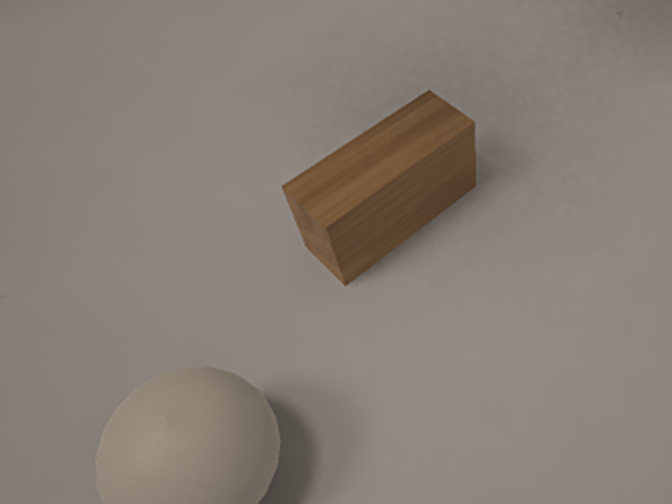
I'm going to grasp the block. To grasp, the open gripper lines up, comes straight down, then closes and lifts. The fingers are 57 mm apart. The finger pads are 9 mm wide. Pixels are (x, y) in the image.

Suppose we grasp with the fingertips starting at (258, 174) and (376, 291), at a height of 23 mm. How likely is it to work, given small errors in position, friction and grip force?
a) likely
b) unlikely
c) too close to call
a
